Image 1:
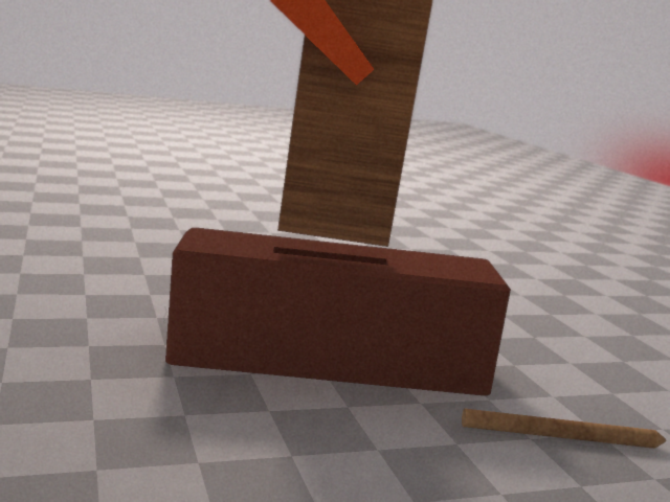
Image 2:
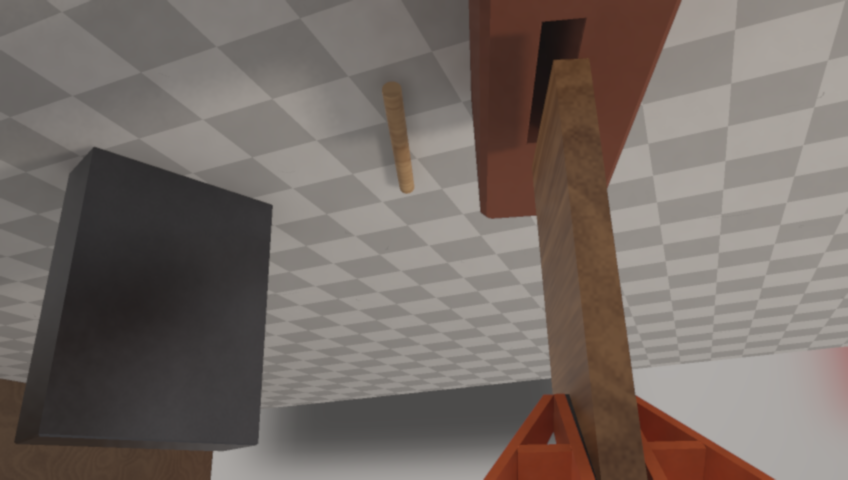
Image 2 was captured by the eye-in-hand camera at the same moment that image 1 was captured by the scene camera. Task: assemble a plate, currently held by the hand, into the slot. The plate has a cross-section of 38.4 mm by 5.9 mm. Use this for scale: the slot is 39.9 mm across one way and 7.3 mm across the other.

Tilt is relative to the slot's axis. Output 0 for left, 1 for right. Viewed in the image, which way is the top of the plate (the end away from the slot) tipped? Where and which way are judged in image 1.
1
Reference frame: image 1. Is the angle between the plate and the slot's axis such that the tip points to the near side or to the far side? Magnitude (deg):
Far side, 1 degree
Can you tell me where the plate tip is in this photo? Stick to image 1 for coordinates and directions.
(333, 236)
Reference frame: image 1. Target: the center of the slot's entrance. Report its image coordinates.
(330, 255)
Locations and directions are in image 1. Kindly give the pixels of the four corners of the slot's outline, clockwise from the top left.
(274, 246), (386, 258), (388, 264), (273, 252)
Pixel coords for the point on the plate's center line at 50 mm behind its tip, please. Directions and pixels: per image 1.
(356, 91)
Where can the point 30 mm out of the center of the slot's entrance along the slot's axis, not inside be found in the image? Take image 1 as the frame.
(341, 171)
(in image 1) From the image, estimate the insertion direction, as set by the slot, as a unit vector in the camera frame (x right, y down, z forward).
[-0.12, 0.96, 0.27]
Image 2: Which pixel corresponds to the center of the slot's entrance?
(551, 90)
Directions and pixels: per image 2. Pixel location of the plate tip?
(556, 119)
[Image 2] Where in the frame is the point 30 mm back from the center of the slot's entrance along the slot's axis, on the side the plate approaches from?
(571, 227)
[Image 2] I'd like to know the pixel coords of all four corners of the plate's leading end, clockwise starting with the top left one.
(553, 59), (589, 57), (558, 164), (531, 166)
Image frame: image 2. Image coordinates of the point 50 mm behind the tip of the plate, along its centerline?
(584, 378)
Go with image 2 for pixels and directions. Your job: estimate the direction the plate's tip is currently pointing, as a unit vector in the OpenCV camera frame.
[-0.02, -0.93, 0.36]
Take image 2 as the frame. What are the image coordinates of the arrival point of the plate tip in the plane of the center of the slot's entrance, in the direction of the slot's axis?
(552, 90)
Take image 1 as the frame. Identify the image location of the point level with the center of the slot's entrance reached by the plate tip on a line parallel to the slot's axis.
(330, 255)
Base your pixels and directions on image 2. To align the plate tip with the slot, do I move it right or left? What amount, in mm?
Left, 0.1 mm
